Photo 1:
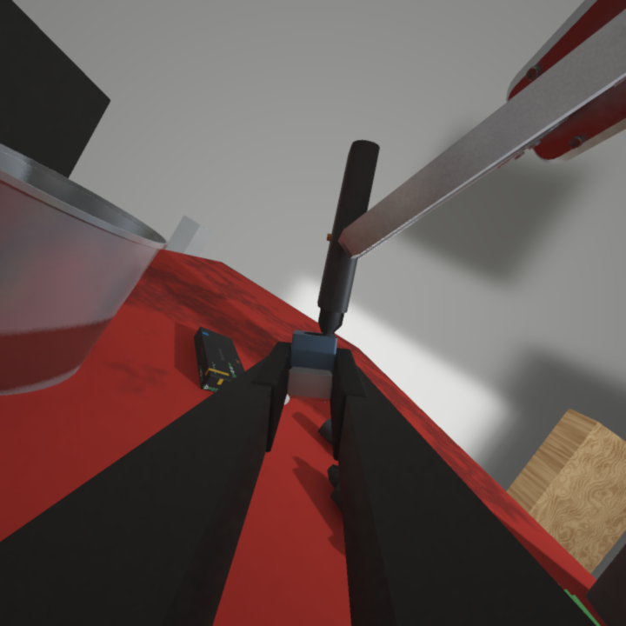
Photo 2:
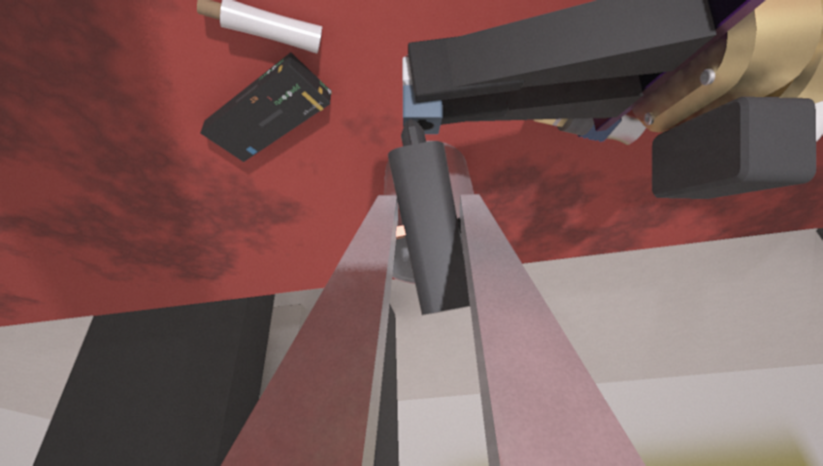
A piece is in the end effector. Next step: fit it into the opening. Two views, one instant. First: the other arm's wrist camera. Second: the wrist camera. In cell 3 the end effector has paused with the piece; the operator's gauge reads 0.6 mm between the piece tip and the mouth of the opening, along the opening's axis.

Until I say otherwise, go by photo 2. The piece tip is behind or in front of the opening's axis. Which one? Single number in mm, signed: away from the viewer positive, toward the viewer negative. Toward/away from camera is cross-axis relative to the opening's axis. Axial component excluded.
-4.4
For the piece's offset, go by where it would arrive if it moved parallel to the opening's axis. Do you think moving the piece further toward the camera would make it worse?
Yes
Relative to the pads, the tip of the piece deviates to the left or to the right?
left
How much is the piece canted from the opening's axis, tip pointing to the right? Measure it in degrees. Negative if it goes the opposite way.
-10
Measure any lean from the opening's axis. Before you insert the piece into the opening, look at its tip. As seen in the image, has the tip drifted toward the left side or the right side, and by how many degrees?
The left side, 10 degrees
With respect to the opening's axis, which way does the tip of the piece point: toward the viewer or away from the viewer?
away
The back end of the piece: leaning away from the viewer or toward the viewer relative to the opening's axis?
toward
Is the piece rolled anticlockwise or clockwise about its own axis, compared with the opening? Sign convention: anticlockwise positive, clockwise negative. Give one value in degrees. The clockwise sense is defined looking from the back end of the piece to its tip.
3
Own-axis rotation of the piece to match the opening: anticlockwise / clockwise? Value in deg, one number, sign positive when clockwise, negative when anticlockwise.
3
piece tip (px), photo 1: [326, 332]
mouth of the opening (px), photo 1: [315, 333]
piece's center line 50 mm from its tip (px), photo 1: [353, 201]
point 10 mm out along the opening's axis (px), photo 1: [318, 308]
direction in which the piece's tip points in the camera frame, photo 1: [-0.18, 0.96, 0.20]
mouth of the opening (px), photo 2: [421, 126]
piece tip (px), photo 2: [410, 122]
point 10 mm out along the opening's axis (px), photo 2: [421, 152]
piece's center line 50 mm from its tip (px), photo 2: [437, 261]
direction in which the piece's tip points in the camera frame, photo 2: [-0.18, -0.96, 0.21]
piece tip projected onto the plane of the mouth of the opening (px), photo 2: [410, 121]
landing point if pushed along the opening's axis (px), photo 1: [325, 334]
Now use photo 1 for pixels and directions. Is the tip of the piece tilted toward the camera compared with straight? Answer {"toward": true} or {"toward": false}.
{"toward": false}
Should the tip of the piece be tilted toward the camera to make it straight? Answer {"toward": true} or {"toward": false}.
{"toward": true}
